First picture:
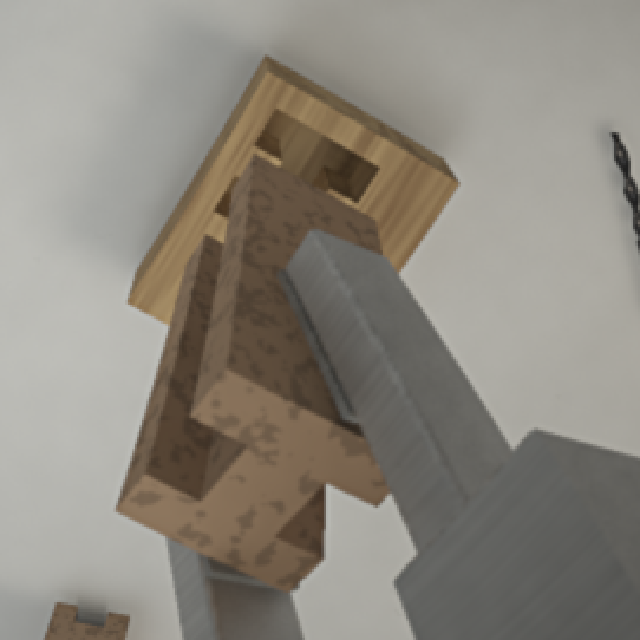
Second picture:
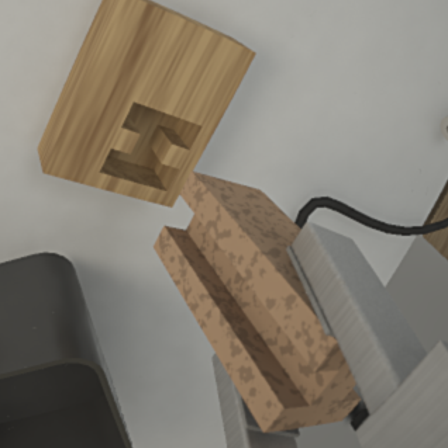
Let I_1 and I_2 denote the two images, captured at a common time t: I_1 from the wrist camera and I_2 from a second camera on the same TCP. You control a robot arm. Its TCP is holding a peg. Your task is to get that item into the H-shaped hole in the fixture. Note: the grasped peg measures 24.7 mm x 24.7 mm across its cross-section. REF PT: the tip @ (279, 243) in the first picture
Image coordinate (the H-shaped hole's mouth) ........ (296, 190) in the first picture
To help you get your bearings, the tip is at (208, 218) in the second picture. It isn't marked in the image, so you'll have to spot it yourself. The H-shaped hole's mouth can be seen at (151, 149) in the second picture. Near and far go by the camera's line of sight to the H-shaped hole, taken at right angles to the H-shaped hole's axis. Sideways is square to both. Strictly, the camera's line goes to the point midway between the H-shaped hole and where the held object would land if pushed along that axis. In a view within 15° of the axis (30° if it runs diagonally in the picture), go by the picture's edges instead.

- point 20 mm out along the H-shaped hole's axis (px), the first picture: (302, 225)
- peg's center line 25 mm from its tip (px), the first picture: (276, 316)
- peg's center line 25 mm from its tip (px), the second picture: (250, 271)
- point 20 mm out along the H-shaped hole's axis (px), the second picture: (171, 180)
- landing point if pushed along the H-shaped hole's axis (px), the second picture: (166, 155)
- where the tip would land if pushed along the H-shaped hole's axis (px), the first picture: (273, 173)

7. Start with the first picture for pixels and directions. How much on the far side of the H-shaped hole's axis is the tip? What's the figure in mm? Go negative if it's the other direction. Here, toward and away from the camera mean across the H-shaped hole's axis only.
-4.4

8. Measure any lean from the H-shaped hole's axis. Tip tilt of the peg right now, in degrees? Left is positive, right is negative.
-2.9°

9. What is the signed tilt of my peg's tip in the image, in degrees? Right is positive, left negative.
2.9°

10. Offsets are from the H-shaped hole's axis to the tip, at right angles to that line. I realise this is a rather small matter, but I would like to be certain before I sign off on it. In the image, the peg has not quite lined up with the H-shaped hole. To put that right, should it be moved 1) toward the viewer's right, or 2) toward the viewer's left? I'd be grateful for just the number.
1

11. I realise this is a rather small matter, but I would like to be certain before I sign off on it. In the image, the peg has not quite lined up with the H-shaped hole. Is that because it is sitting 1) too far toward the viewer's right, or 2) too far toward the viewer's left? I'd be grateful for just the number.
2

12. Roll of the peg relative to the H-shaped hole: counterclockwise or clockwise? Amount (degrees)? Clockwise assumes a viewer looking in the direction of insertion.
1.1° counterclockwise

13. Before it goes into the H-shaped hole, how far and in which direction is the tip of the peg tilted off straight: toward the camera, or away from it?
1.6° toward the camera

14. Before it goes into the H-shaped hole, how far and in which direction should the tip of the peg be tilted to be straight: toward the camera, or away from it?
1.6° away from the camera

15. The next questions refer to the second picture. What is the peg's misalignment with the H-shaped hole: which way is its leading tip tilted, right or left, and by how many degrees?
Left, 3.2 degrees

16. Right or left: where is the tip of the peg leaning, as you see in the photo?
left

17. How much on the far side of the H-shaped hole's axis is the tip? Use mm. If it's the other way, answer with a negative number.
5.6

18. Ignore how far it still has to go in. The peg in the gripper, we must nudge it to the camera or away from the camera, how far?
To the camera, 5.6 mm.
